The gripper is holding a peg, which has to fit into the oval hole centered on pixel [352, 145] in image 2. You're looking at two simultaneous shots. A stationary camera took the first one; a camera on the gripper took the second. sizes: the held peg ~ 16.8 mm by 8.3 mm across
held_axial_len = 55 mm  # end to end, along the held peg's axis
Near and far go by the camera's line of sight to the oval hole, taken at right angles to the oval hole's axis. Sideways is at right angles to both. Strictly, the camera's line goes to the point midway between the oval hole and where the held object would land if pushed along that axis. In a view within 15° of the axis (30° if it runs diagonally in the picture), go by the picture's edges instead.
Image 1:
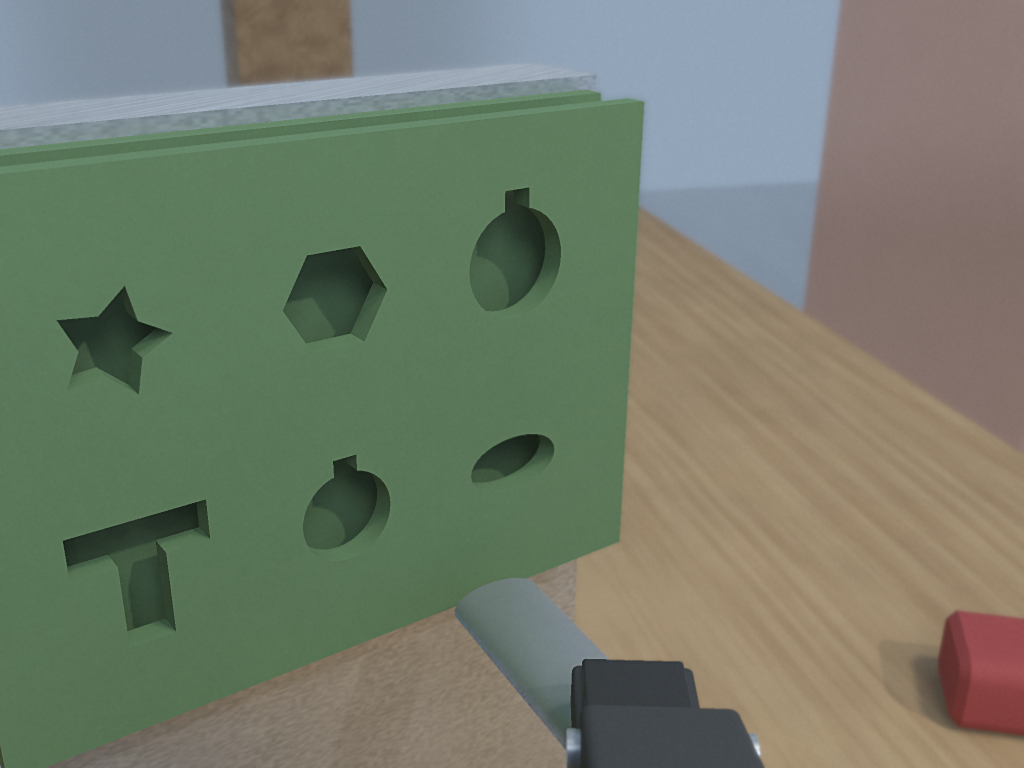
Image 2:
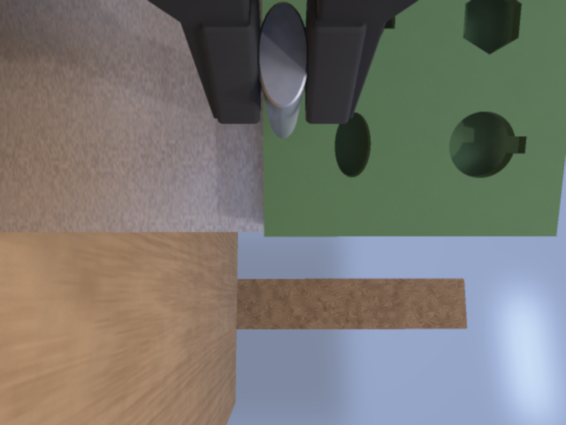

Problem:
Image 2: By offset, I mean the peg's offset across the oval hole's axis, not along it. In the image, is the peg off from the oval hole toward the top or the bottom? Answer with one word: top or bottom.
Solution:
top

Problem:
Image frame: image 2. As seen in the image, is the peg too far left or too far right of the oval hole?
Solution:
Too far left

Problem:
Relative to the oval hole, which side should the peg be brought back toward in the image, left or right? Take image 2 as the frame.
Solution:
Right

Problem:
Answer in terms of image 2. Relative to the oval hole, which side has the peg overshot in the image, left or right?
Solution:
Left

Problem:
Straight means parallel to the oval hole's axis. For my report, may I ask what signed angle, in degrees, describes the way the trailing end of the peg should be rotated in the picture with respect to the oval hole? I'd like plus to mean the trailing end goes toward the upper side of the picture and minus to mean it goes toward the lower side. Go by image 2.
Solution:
-8°

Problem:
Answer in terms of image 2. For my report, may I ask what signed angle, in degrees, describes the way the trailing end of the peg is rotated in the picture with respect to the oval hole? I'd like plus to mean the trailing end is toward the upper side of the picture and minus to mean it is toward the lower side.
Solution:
+8°
